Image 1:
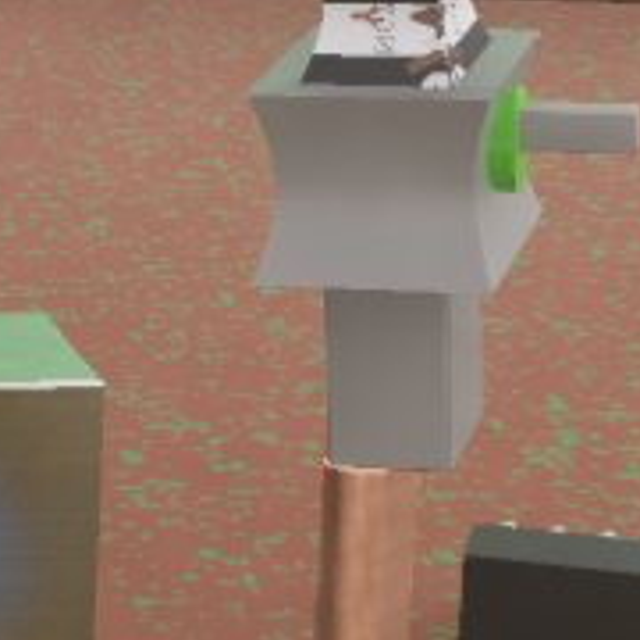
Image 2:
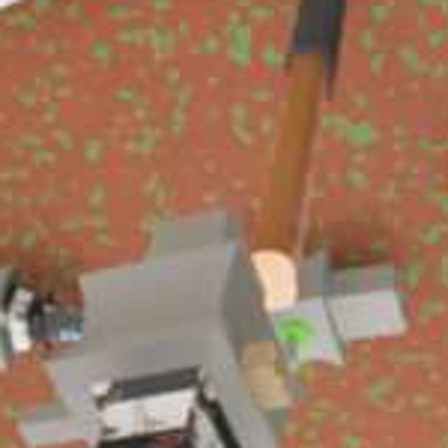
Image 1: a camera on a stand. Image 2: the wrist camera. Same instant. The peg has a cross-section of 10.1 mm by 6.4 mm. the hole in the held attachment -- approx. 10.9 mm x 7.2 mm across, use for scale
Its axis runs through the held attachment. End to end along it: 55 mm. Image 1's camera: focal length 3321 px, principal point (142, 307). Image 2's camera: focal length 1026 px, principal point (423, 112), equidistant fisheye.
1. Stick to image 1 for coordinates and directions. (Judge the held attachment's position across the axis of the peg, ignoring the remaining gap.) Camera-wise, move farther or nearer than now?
Farther
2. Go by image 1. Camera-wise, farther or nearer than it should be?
Nearer
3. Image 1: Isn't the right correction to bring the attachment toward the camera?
No
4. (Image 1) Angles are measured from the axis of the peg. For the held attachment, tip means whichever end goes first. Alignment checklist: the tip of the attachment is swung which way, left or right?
right
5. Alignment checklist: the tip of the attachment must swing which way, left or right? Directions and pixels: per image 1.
left
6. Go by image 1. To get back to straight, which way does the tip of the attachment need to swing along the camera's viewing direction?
Toward the camera
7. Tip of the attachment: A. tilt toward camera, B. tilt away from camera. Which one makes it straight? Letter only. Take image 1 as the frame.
A
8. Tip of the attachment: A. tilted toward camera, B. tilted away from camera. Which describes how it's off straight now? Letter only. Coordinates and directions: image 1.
B
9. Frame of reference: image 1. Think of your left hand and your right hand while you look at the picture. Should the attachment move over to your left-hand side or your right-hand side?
It should move over to the left-hand side.
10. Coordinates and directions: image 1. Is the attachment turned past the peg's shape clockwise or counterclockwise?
counterclockwise
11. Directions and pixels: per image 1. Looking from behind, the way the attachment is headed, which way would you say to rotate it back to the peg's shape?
Clockwise.
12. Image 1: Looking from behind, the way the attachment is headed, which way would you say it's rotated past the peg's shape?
Counterclockwise.
